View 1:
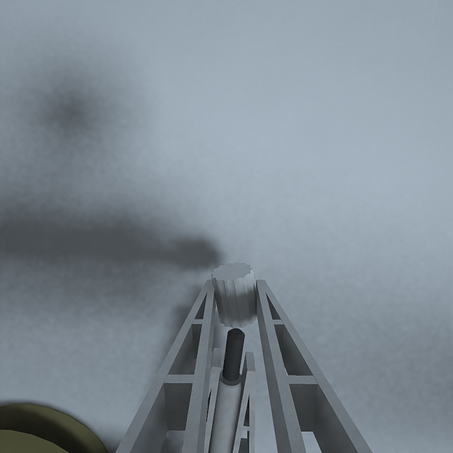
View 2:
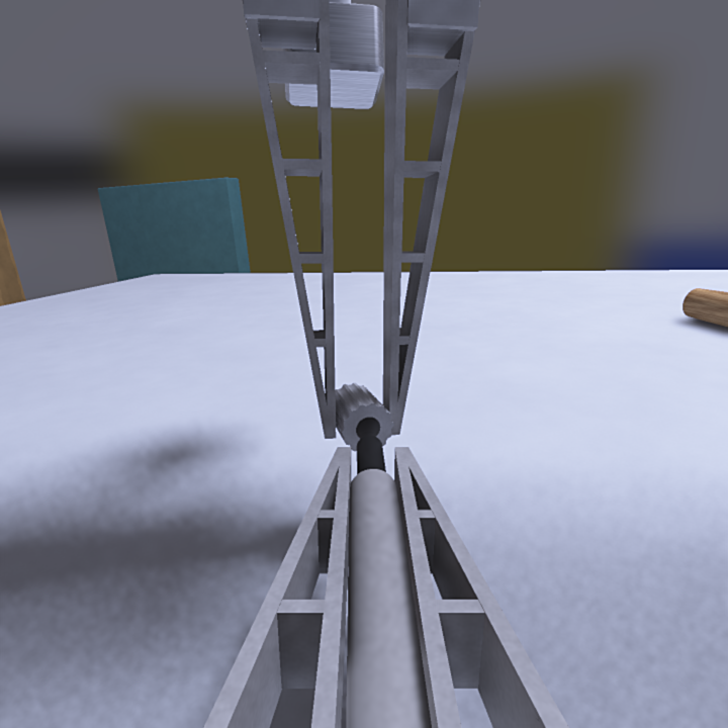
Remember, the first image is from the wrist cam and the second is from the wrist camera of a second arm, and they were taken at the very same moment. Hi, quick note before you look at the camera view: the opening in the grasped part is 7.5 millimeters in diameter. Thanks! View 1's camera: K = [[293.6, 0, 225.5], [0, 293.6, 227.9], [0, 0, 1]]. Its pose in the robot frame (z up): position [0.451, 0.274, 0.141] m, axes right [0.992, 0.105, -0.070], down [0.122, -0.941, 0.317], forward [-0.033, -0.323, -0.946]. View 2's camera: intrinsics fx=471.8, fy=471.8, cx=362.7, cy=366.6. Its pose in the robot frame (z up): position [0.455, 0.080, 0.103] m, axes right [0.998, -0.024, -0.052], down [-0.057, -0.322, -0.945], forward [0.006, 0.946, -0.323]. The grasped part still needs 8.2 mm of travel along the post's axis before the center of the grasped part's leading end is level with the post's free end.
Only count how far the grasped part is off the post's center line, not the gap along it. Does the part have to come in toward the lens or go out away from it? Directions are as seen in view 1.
out
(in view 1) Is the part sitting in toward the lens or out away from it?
in
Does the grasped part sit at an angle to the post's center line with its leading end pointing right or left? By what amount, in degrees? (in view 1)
Right, 15°
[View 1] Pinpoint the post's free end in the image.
(236, 331)
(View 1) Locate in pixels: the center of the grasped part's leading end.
(238, 315)
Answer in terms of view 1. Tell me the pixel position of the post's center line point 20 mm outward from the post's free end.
(242, 287)
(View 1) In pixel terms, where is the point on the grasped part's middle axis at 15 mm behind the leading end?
(233, 282)
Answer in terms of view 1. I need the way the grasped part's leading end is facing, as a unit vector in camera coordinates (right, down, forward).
[0.15, 0.95, 0.28]
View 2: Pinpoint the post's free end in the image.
(369, 445)
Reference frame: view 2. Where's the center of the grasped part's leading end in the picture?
(368, 428)
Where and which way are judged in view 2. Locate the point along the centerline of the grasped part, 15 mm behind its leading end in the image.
(354, 410)
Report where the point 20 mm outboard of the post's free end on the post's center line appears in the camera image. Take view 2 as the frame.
(367, 417)
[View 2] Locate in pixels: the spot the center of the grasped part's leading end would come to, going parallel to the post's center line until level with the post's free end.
(369, 440)
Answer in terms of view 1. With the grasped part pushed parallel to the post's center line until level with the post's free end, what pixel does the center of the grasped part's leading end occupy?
(236, 333)
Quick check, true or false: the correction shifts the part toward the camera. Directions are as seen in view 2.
False
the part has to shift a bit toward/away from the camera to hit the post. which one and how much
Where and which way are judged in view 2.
away, 1.3 mm
